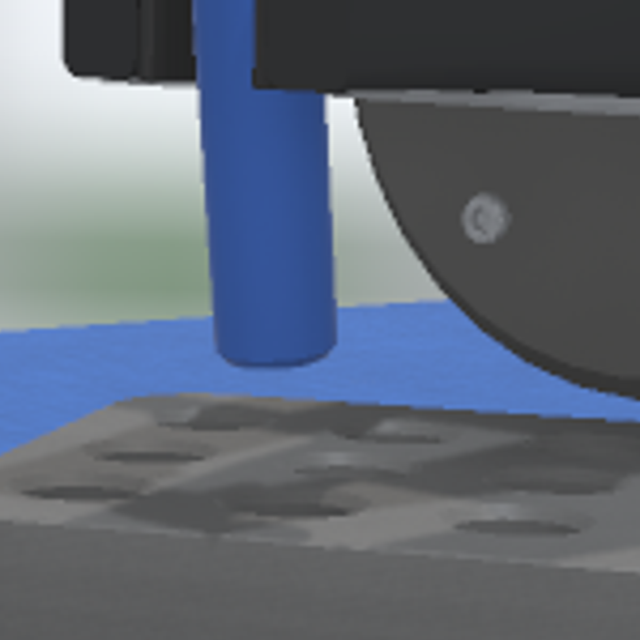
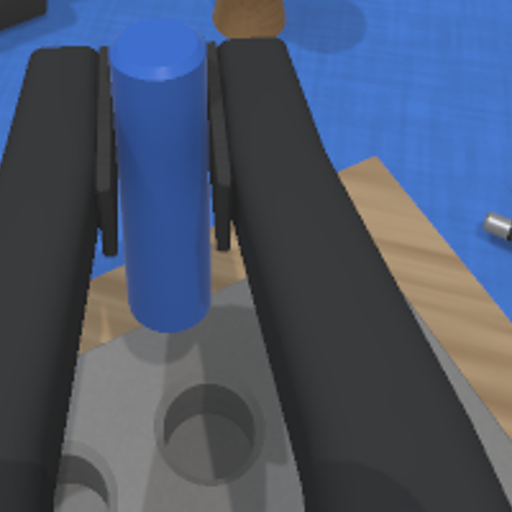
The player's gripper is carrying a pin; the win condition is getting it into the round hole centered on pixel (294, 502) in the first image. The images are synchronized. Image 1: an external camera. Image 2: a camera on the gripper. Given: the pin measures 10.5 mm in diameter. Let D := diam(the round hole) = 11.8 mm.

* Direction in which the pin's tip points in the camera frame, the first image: [0.07, 0.91, 0.41]
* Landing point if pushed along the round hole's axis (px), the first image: (272, 522)
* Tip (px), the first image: (277, 356)
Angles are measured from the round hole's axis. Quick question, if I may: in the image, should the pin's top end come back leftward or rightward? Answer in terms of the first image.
It should come back 4.9° rightward.
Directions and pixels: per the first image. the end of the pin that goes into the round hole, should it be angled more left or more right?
left
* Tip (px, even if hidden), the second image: (169, 301)
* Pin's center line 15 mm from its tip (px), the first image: (266, 178)
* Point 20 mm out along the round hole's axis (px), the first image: (301, 276)
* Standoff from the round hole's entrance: 14 mm
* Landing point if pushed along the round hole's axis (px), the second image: (172, 361)
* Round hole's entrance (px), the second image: (209, 425)
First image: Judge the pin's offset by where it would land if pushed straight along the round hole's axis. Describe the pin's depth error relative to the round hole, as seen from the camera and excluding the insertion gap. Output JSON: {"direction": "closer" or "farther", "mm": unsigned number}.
{"direction": "closer", "mm": 9}
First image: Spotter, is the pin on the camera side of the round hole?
Yes
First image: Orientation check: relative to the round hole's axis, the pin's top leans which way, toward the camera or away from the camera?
Toward
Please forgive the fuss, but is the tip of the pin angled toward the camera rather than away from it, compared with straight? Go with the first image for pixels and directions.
No
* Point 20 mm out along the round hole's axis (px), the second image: (208, 340)
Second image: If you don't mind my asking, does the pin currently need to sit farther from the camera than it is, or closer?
closer
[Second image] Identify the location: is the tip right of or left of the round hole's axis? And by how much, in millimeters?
5 mm left
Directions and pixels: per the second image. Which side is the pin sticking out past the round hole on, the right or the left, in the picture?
left
